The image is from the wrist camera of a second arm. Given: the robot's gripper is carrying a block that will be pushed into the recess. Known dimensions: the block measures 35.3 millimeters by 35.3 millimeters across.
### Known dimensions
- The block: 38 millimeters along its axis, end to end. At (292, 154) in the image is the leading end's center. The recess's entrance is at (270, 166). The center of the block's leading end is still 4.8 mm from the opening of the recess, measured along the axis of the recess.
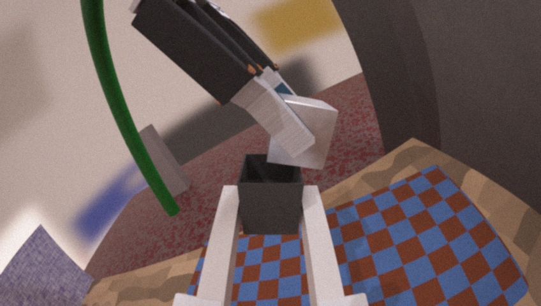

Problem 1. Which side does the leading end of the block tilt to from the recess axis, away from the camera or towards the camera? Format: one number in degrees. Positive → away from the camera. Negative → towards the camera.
-4

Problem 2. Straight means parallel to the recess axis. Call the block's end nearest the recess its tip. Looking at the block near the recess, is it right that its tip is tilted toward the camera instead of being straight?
Yes

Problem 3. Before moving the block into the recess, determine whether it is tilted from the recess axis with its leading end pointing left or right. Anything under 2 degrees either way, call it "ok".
left

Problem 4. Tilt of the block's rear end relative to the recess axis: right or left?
right

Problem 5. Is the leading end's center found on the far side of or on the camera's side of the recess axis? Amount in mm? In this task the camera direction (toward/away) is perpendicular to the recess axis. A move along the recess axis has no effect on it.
far side, 9.3 mm

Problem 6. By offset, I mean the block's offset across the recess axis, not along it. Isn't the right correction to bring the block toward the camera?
Yes

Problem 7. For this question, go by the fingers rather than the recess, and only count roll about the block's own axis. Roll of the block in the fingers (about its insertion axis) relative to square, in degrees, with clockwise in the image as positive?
-9°

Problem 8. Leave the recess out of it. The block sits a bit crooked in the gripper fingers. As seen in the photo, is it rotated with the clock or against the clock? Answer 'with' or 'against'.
against

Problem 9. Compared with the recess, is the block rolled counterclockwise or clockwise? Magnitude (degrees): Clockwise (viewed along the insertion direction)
0 degrees

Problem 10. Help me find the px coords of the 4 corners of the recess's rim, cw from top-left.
(246, 154), (294, 154), (301, 182), (239, 182)

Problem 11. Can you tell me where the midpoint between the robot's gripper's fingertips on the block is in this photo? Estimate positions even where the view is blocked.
(304, 131)

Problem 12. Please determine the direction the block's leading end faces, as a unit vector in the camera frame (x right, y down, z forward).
[-0.16, 0.90, 0.40]

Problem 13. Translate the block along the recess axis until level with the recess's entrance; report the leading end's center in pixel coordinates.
(291, 160)

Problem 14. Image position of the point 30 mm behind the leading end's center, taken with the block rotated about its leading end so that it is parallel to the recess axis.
(294, 112)

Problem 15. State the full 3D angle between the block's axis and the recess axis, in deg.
10 degrees
